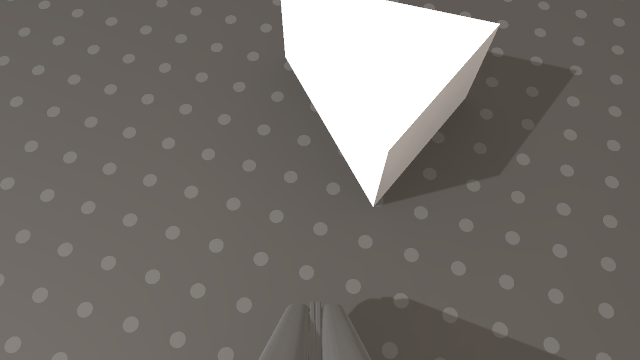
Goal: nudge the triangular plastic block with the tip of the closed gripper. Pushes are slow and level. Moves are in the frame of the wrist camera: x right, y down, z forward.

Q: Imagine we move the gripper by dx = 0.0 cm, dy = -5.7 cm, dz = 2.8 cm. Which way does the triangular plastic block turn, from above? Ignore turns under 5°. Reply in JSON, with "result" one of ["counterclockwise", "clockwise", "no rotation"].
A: {"result": "clockwise"}

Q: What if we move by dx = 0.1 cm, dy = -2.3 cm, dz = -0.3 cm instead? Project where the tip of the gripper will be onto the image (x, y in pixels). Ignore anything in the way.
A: (317, 206)

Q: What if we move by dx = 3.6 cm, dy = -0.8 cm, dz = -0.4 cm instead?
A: (507, 285)

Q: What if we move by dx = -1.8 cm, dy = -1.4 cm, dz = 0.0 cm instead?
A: (220, 253)
